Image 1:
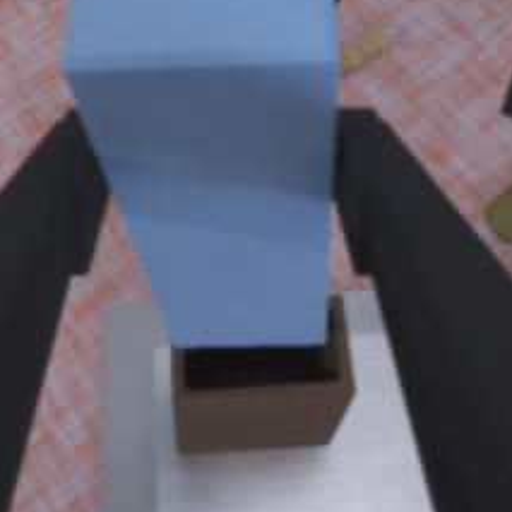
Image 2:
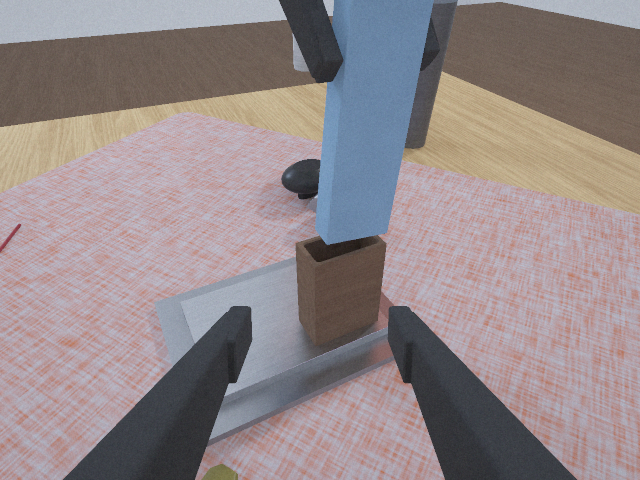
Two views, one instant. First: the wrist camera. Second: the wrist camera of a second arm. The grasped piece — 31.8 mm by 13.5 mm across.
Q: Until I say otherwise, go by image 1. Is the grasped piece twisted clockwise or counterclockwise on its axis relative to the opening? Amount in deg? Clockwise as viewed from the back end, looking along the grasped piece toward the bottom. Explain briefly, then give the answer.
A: Across its bottom, its midline runs from x=178, y=315 to x=319, y=312
Matched to the opening, that would run from x=178, y=320 to x=319, y=307
So it's rolled about 4° clockwise
Final answer: 4 degrees clockwise
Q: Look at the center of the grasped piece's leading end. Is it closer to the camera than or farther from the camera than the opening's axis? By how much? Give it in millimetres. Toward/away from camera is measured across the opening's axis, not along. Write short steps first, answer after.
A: Image 1: bottom at x=248, y=314, opening at x=260, y=347
Image 2: bottom at x=351, y=232, opening at x=341, y=242
Let g be the gap along the axis, d the offset away from image 1's camera, and s the offset to the right in image 1
s ≈ -3.5 mm
In image 1 it looks 5.9 mm out along the axis: 0.27 g + 0.96 d + 0.03 s = 5.9
In image 2 it looks 4.9 mm out along the axis: 0.8 g - 0.58 d - 0.19 s = 4.9
Solving: g = 8.2 mm, d = 4.0 mm
Final answer: 4.0 mm farther
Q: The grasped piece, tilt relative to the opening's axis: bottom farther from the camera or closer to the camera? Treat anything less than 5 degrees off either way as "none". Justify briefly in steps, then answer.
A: Bottom at x=248, y=314
50 mm back along its center line: x=233, y=224
If it were straight, that would be at x=259, y=222
The difference has a component of 5.7 px closer to the camera
At about 5.6 px/mm, that's 5.7 / 5.6 = 1.0 mm
Its back end leans asin(1.0 / 50) = 1° that way, so its bottom points farther from the camera
Final answer: none
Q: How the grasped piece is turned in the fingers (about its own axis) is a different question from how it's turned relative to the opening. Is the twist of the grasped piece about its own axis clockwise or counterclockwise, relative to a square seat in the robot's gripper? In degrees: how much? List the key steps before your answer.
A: Across its bottom, its midline runs from x=178, y=315 to x=319, y=312
Square in the fingers, that would run from x=178, y=315 to x=319, y=312
So it's rolled about 0°
Final answer: 0 degrees
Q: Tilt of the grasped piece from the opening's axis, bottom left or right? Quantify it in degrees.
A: 5 degrees right
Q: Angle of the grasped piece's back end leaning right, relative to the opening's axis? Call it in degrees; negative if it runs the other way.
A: -5
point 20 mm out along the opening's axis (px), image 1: x=265, y=318
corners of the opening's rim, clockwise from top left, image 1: x=181, y=315, x=332, y=306, x=342, y=379, x=184, y=390
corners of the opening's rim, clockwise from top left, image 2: x=302, y=243, x=362, y=225, x=378, y=241, x=317, y=262
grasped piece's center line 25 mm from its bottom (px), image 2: x=357, y=184
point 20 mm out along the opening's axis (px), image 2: x=342, y=208
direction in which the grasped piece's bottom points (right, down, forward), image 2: [-0.08, 0.82, 0.57]
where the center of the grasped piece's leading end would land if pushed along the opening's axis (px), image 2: x=350, y=246
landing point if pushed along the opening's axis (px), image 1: x=247, y=325
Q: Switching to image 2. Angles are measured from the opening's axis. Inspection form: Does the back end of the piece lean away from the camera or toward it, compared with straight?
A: The back end leans 3° away from the camera.
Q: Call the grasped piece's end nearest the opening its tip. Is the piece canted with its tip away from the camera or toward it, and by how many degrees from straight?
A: Tip toward the camera, 3°
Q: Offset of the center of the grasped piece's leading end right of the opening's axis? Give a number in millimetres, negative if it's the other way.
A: 4.5
